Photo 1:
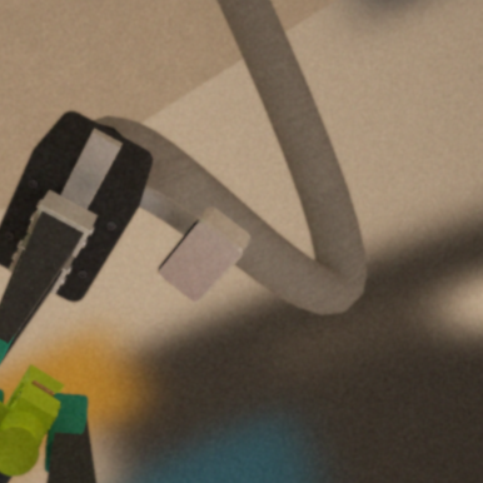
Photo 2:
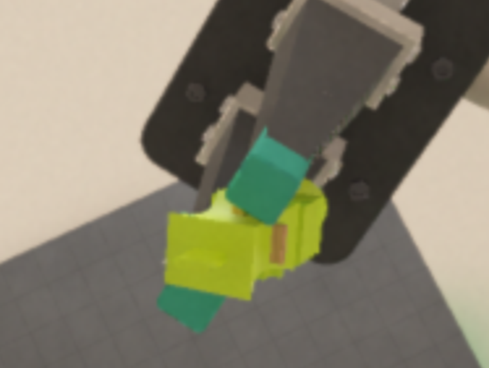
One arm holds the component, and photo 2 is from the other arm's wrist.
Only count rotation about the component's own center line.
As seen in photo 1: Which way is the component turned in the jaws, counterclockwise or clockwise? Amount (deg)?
Clockwise, 28.1°

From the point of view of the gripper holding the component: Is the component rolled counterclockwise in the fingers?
No
